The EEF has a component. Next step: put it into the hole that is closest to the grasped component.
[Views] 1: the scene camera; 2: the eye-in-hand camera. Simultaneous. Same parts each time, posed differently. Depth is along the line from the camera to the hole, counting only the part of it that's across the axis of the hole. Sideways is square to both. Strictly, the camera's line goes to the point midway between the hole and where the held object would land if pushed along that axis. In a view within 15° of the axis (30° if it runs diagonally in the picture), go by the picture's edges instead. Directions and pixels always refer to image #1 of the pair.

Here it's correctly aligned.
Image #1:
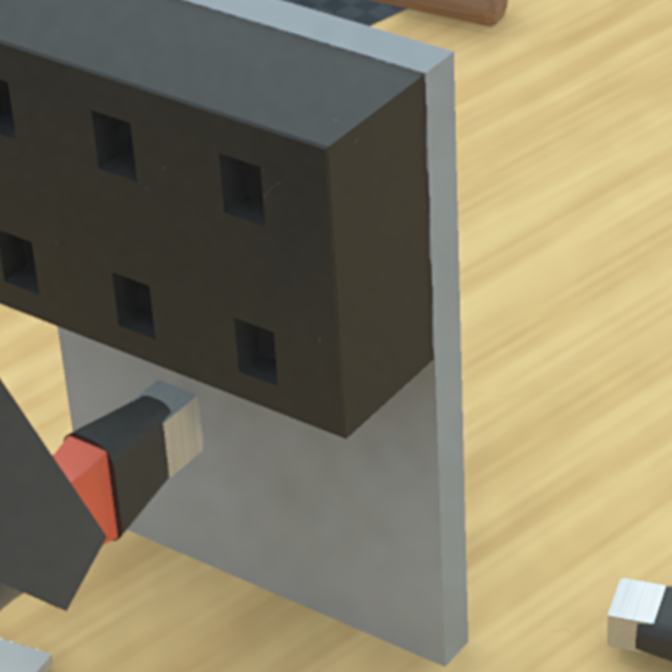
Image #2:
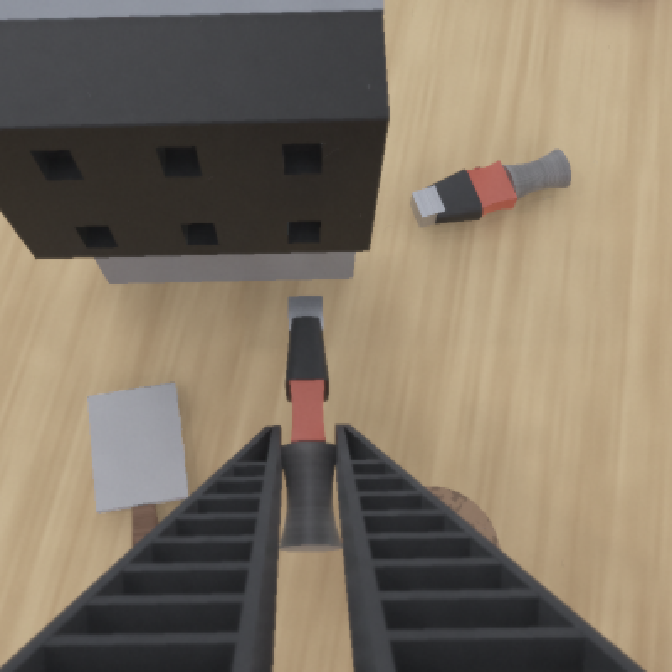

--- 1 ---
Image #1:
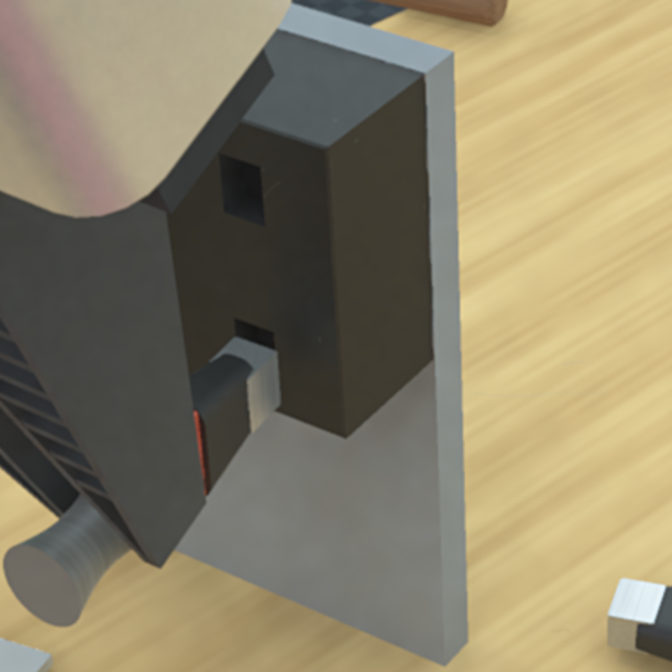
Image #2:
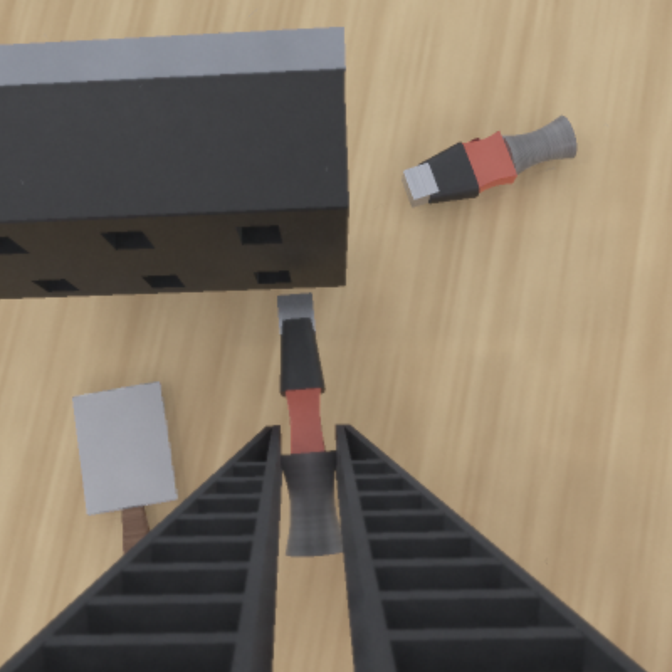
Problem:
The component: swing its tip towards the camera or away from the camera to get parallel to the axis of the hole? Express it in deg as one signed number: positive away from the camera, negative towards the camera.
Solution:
-0.6
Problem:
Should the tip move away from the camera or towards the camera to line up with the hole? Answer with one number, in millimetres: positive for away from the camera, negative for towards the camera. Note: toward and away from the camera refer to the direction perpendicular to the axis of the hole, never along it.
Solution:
4.9
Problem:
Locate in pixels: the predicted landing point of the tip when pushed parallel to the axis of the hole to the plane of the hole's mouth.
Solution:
(280, 351)
